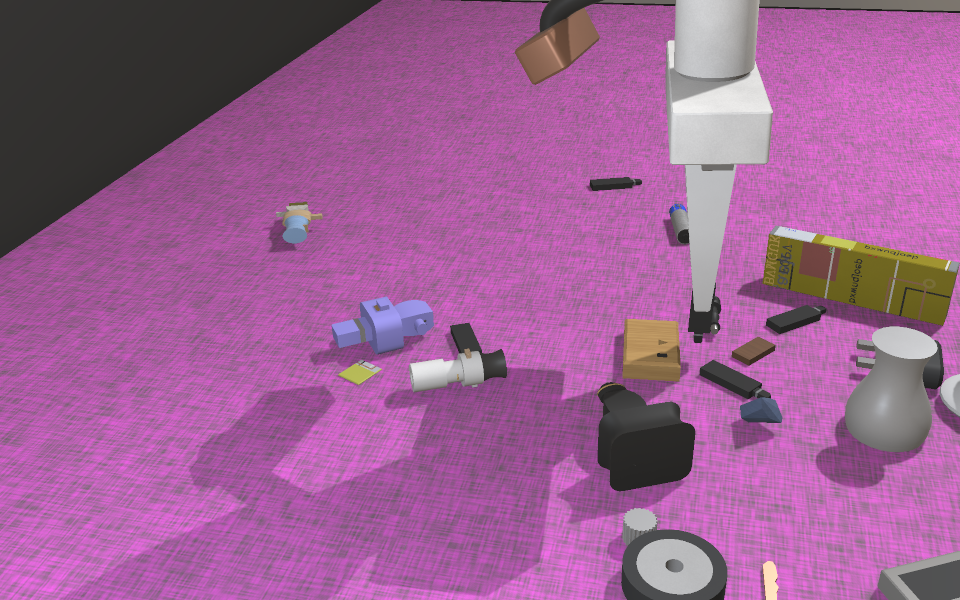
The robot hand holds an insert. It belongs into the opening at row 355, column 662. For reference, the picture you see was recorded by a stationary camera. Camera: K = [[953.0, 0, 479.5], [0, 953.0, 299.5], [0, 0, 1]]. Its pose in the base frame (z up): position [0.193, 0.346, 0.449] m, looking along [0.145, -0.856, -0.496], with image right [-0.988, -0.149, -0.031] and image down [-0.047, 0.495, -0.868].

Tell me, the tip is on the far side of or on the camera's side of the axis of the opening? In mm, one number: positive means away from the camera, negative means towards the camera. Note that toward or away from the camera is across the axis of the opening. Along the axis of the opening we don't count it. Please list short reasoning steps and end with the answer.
Tip at [697, 341], opening at [662, 355]
Gap along the axis ≈ 0.4 mm
Pushed straight in, it lands at [697, 342]
Its miss has a component of 16.3 px away from the camera
Scale that way ≈ 0.82 px/mm
Offset = 16.3 / 0.82 = 19.9 mm
Answer: 19.9
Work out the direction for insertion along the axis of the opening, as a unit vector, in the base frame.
[0.00, 0.00, -1.00]
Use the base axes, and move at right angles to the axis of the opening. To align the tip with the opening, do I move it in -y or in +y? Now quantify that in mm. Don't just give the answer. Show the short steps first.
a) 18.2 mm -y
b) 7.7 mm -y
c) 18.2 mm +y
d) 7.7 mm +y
Move right ≈ -21.8 mm, along [-1.00, 0.08, 0.00]
Move away from the camera ≈ -19.9 mm, along [-0.08, -1.00, 0.00]
y: -21.8 × 0.08 + -19.9 × -1.0 = 18.2 mm
Answer: c
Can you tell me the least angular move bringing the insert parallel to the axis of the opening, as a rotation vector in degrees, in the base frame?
[8, 0, 0]
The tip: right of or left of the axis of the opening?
Right
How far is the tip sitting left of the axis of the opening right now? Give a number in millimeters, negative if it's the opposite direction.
-21.8
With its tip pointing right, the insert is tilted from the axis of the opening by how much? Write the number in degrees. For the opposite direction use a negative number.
-1
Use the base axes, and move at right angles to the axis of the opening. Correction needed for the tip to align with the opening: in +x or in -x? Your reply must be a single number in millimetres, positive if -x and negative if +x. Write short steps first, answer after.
Move right ≈ -21.8 mm, along [-1.00, 0.08, 0.00]
Move away from the camera ≈ -19.9 mm, along [-0.08, -1.00, 0.00]
x: -21.8 × -1.0 + -19.9 × -0.08 = 23.4 mm
Answer: -23.4
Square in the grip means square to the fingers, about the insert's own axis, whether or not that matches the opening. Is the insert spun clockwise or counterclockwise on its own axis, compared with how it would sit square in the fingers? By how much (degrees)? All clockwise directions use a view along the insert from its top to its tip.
Can't tell exactly from this view: probably between 15 degrees clockwise and 33 degrees counterclockwise. I'd look again from closer, or from another side.
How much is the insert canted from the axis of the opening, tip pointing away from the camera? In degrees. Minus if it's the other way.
8
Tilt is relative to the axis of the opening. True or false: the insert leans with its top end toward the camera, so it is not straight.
True
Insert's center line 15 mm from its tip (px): [699, 324]
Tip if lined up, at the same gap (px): [662, 354]
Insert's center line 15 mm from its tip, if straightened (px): [699, 322]
